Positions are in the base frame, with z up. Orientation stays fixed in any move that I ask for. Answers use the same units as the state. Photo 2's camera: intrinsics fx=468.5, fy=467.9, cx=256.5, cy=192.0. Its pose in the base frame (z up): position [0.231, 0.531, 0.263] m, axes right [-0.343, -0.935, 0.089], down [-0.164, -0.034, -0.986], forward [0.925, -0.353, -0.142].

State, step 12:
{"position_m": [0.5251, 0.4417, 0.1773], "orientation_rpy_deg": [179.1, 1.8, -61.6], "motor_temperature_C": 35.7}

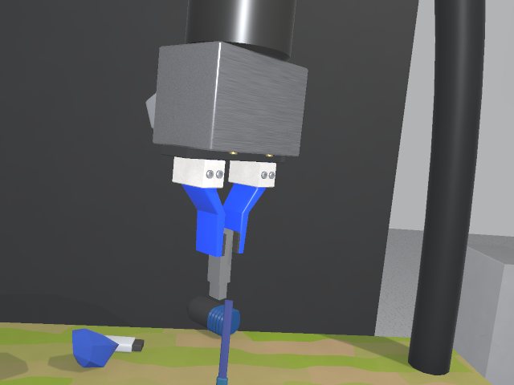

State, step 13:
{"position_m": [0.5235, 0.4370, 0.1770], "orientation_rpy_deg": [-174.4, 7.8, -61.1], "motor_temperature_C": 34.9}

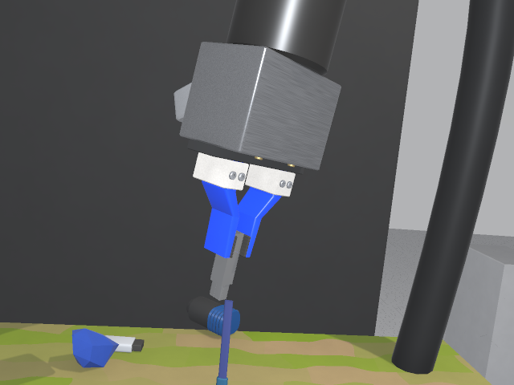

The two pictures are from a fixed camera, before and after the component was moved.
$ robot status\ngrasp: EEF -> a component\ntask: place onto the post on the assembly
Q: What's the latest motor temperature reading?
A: 34.9 C

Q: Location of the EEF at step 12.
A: [0.5251, 0.4417, 0.1773]

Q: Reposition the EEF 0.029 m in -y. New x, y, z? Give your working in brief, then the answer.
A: Now at [0.5235, 0.4370, 0.1770]
Move by [0.0000, -0.0290, 0.0000]
x: 0.5235 + 0.0000 = 0.5235
y: 0.4370 - 0.0290 = 0.4080
z: 0.1770 + 0.0000 = 0.1770
So: [0.5235, 0.4080, 0.1770]
